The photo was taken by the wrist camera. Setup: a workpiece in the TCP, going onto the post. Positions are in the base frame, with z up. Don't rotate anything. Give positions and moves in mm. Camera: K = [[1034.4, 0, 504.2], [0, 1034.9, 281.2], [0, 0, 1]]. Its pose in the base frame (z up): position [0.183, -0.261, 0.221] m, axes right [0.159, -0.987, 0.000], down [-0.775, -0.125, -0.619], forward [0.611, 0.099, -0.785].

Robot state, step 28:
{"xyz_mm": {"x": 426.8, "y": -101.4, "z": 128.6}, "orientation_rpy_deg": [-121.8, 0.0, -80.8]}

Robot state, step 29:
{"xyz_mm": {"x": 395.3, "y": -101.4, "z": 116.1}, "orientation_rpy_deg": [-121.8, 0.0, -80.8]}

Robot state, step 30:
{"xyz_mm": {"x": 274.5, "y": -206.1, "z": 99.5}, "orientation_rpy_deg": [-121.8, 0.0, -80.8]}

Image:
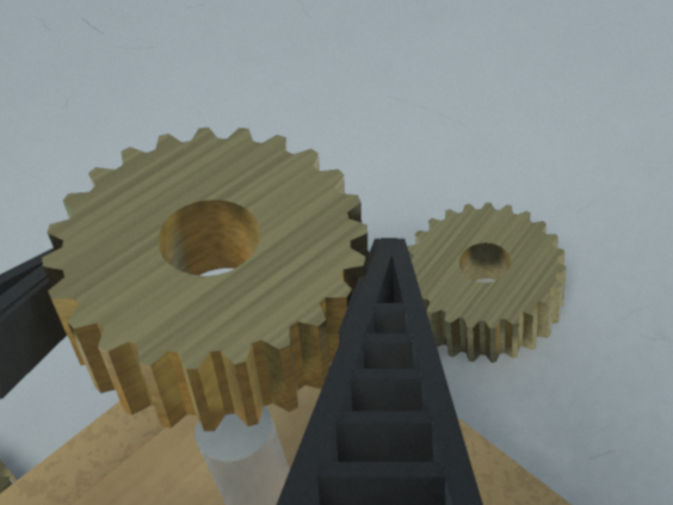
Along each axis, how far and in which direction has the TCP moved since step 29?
{"x": -120.8, "y": -104.7, "z": -16.6}
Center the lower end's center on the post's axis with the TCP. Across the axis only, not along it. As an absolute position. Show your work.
Now at {"x": 274.5, "y": -206.1, "z": 99.5}
Move by {"x": -5.5, "y": 2.4, "z": 0.0}
x: 274.5 - 5.5 = 269.0
y: -206.1 + 2.4 = -203.7
z: 99.5 + 0.0 = 99.5
=> {"x": 269.0, "y": -203.7, "z": 99.5}
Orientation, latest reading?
[-121.8, 0.0, -80.8]
